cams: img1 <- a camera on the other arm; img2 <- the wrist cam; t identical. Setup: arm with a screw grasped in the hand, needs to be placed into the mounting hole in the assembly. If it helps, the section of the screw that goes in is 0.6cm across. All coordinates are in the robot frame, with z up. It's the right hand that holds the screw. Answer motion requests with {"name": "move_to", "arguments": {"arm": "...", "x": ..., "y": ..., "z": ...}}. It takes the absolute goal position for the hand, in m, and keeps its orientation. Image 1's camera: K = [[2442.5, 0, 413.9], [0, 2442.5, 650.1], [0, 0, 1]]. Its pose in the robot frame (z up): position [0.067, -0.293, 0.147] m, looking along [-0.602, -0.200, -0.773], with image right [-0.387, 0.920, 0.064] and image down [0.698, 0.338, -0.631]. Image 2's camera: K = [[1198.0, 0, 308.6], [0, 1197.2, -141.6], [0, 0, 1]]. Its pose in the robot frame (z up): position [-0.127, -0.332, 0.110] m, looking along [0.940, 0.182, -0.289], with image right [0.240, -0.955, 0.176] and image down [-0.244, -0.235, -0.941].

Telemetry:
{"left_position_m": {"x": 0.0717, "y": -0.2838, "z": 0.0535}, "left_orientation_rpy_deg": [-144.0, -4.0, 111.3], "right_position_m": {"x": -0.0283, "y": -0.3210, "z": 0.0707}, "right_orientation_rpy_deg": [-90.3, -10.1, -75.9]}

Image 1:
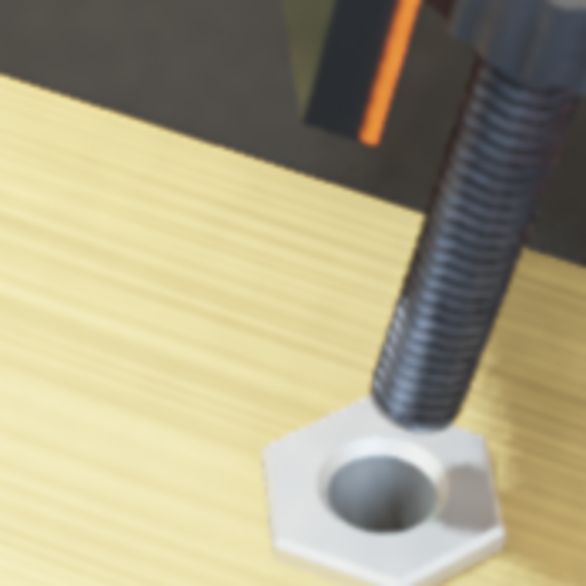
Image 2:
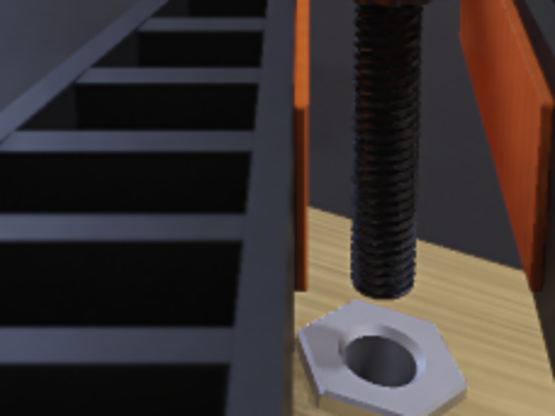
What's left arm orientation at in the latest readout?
[-144.0, -4.0, 111.3]

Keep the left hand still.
{"name": "move_to", "arguments": {"arm": "left", "x": 0.0717, "y": -0.2838, "z": 0.0535}}
